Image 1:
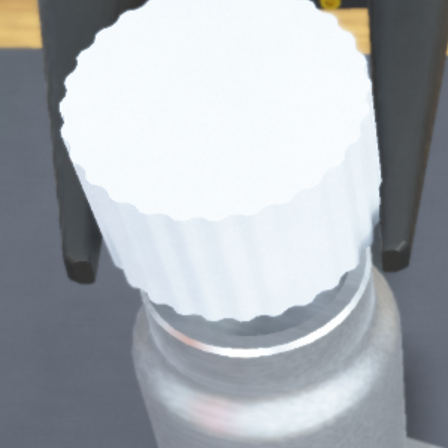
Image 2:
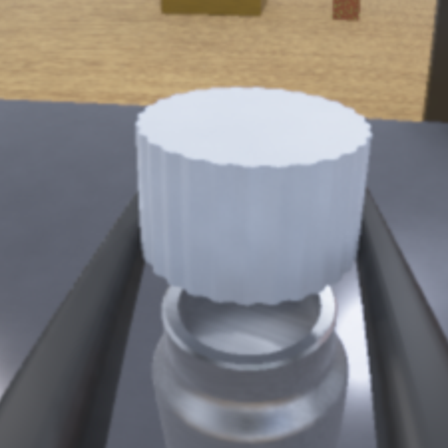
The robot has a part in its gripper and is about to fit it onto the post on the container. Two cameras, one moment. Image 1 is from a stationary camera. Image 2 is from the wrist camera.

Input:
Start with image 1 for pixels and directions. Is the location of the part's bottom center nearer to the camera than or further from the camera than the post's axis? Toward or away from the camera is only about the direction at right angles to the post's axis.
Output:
Nearer

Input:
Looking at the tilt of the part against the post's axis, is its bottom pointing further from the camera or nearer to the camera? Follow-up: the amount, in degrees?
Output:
Further, 6°

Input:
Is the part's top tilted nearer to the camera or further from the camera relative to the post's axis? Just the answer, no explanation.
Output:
Nearer

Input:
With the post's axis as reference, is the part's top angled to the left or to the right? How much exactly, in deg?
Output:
Left, 3°

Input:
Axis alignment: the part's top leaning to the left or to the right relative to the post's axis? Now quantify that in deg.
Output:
Left, 3°
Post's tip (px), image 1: (255, 260)
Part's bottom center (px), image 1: (243, 202)
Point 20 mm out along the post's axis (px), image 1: (243, 192)
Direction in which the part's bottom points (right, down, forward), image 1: [-0.02, 0.54, 0.84]
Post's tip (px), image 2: (249, 301)
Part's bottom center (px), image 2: (249, 241)
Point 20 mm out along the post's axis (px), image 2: (248, 240)
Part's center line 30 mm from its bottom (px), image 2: (253, 125)
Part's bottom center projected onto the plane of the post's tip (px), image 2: (250, 298)
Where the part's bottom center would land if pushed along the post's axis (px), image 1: (254, 265)
